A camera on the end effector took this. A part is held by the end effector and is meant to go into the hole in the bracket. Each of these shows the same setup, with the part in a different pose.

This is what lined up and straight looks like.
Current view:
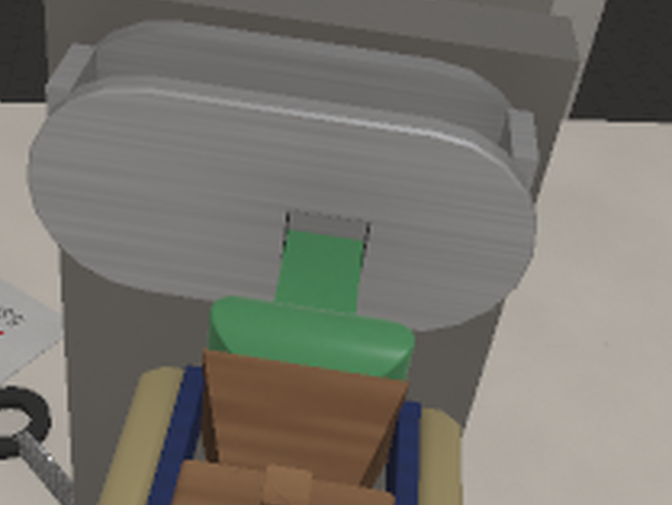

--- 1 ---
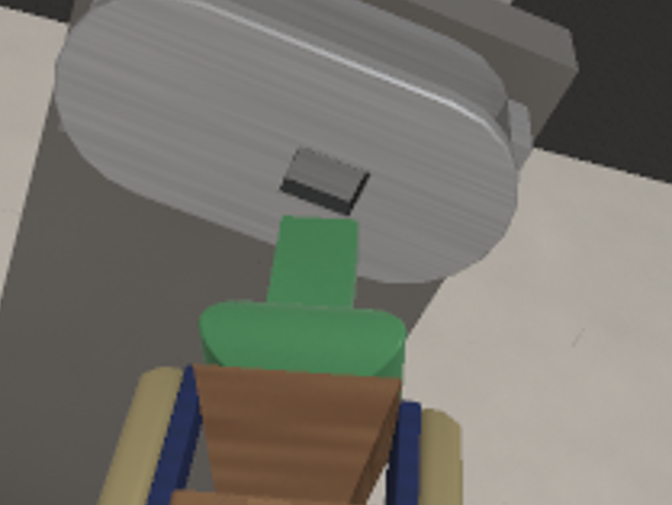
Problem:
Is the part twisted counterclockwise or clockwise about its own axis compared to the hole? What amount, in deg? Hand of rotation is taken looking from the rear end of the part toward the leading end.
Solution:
Counterclockwise, 22°
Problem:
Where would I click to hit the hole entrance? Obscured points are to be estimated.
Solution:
x=324, y=182
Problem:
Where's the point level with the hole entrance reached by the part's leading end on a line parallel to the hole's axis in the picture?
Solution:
x=331, y=168

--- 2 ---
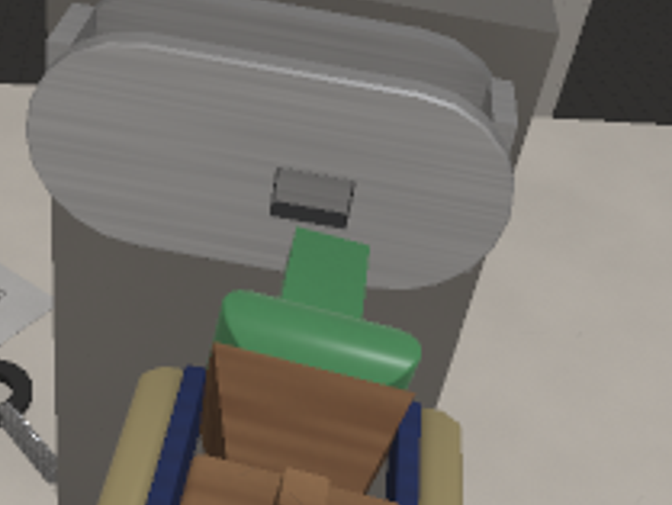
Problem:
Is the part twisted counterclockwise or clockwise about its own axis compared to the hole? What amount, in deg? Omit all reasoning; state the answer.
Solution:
Clockwise, 5°
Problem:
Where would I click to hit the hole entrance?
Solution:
x=311, y=198
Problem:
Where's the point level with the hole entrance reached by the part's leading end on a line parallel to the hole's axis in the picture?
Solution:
x=334, y=207

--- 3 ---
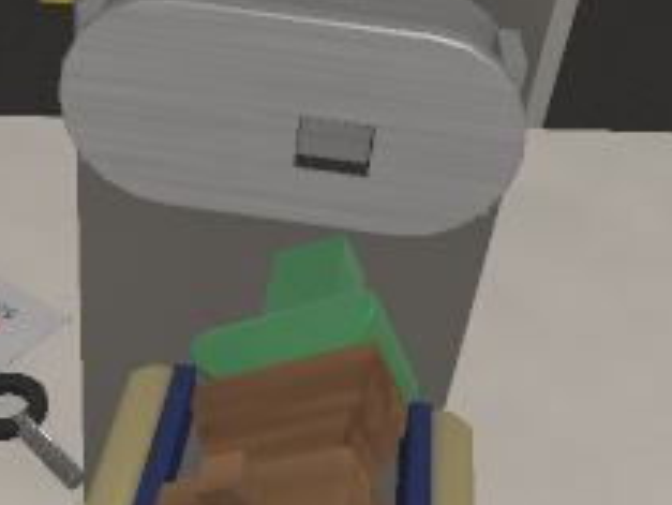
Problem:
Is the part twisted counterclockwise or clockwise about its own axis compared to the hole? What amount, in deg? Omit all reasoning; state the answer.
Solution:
Counterclockwise, 29°
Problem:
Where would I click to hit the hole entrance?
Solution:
x=334, y=147
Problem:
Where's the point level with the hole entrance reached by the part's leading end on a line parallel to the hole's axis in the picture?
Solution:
x=329, y=180

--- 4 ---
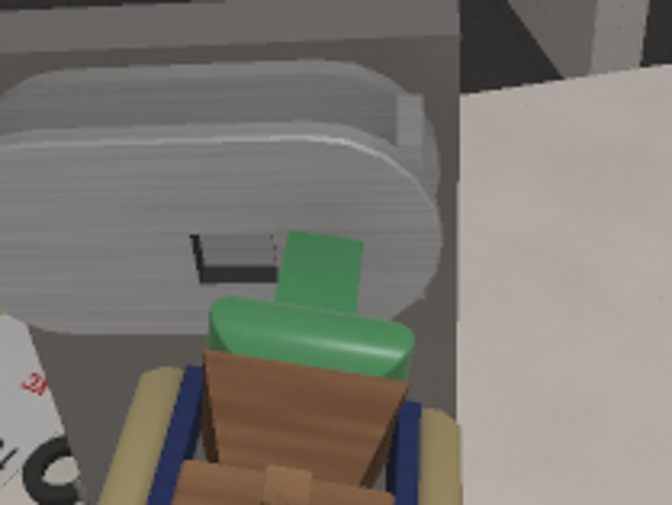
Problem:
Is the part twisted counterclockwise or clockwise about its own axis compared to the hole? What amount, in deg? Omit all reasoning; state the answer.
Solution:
Clockwise, 11°
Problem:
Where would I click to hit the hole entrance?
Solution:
x=235, y=259
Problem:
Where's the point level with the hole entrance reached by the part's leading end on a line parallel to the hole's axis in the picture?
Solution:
x=323, y=253

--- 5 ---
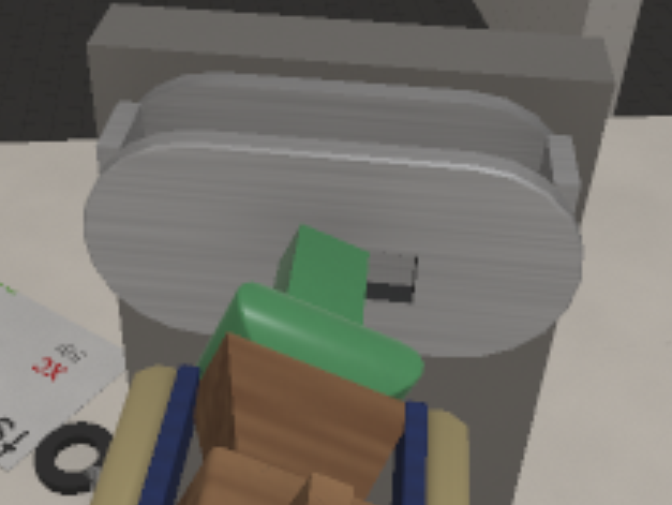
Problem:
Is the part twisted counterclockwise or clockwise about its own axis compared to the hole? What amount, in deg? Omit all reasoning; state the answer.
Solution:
Clockwise, 23°
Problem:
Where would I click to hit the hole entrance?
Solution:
x=374, y=276
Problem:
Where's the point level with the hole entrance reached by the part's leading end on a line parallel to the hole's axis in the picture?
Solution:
x=326, y=240

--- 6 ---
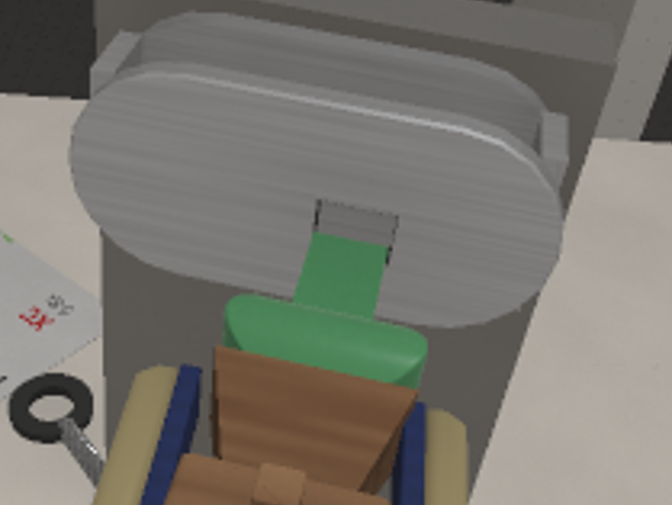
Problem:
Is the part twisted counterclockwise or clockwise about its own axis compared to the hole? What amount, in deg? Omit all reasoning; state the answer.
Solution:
0°
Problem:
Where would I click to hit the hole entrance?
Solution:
x=353, y=232
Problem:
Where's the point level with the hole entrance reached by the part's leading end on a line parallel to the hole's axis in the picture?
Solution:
x=354, y=232

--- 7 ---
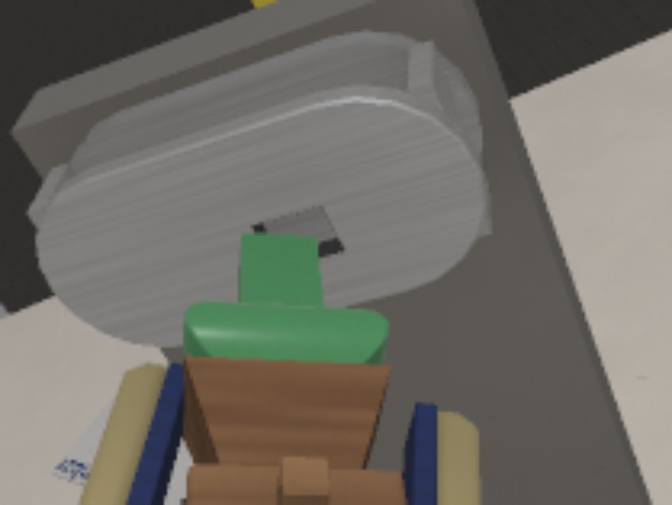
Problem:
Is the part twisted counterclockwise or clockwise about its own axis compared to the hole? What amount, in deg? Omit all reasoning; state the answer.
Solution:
Clockwise, 30°
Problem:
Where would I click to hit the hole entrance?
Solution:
x=298, y=238
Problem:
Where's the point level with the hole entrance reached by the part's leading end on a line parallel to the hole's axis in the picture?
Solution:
x=285, y=213
